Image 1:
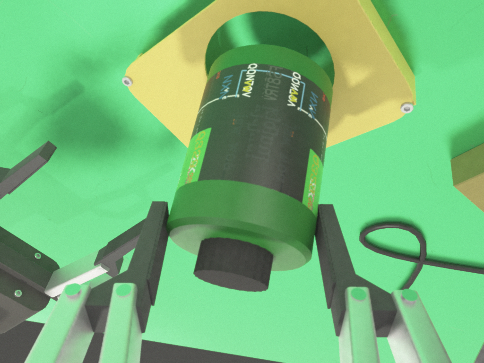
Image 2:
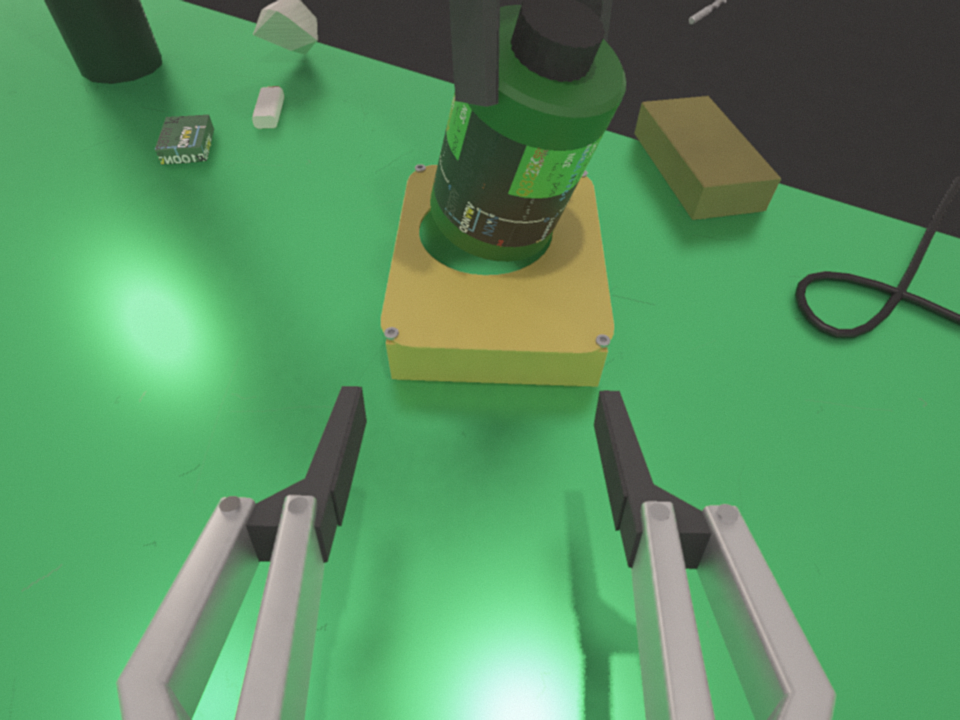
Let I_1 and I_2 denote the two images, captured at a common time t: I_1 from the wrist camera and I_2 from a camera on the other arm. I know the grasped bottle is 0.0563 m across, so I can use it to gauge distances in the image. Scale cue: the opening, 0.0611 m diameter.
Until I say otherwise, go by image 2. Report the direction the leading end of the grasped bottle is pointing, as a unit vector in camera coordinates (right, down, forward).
[-0.24, 0.47, 0.85]
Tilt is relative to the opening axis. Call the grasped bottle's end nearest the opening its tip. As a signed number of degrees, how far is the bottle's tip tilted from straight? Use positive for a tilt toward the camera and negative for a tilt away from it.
-9.3°
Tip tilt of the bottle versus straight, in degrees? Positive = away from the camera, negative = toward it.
+9.3°
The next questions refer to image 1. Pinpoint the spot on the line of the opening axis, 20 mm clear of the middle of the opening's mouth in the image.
[259, 100]
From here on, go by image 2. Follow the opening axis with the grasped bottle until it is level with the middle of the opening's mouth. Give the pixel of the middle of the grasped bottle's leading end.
[490, 227]
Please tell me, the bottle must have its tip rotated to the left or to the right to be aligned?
To the right.
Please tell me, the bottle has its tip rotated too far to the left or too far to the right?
Too far to the left.
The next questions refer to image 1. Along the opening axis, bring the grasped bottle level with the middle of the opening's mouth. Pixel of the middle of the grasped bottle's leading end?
[273, 76]
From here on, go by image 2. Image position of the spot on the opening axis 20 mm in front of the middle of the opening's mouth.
[486, 191]
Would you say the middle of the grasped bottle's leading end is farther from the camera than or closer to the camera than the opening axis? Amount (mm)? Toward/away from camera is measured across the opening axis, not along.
Farther, 1.5 mm
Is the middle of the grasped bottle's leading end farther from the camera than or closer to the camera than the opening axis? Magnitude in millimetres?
Farther, 1.5 mm
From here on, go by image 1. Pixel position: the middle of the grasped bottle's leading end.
[270, 85]
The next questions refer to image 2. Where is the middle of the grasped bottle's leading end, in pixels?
[491, 213]
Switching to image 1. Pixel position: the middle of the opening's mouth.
[267, 74]
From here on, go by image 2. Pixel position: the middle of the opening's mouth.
[485, 229]
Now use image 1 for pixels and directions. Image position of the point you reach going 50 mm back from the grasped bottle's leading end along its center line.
[250, 184]
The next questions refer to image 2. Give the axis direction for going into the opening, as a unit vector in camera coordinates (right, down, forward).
[-0.01, 0.63, 0.78]
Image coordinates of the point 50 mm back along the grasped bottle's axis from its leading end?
[525, 122]
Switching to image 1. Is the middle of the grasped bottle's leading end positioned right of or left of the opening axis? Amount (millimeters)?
Right, 2.8 mm
